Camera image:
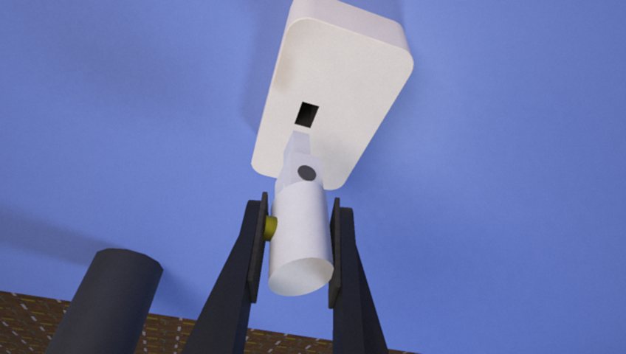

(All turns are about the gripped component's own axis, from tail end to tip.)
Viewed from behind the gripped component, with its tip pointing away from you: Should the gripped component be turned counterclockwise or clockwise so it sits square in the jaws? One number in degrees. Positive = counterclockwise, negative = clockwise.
17
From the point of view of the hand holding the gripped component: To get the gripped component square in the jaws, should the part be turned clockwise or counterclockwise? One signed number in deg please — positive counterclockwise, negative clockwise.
17
